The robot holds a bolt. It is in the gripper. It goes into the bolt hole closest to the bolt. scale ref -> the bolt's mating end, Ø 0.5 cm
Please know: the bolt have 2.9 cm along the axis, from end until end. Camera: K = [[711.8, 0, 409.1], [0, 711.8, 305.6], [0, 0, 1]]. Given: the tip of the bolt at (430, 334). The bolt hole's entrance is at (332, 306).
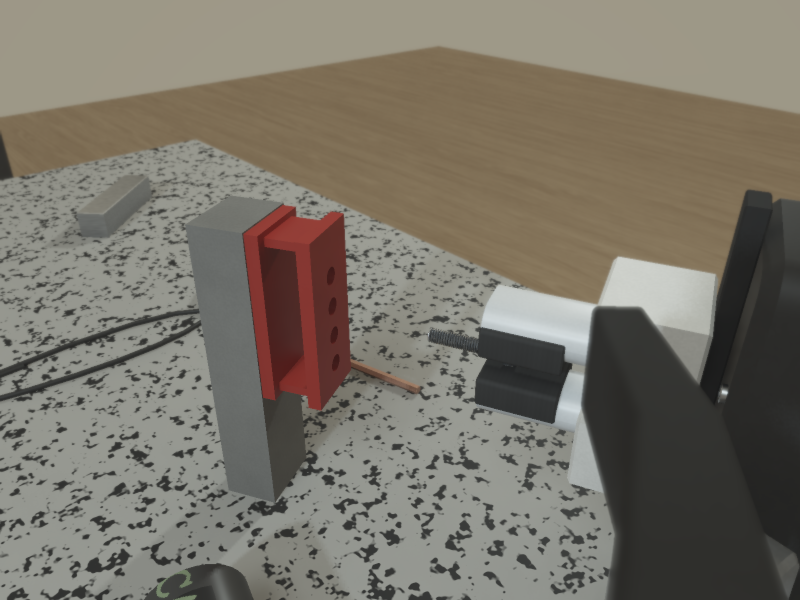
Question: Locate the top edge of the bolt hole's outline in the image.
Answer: (334, 297)
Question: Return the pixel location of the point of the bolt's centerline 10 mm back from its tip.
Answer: (459, 341)
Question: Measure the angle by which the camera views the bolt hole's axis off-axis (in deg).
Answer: 68
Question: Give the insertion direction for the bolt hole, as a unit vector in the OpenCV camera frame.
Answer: [-0.95, -0.16, 0.28]
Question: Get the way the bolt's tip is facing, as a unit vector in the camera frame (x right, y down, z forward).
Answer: [-0.92, -0.21, 0.32]
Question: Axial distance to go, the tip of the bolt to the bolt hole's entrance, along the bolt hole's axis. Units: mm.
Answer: 34.4 mm
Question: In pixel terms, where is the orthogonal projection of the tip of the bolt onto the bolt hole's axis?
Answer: (431, 324)
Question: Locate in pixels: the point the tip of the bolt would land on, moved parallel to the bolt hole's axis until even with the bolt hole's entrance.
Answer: (331, 316)
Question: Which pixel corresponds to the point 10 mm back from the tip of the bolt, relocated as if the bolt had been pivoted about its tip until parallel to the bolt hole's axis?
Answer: (460, 340)
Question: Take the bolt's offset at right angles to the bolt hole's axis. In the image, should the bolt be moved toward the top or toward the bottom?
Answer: Top
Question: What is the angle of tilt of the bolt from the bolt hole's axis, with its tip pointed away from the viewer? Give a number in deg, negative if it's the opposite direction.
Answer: 2
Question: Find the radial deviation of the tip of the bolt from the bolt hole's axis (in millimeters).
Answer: 3.4
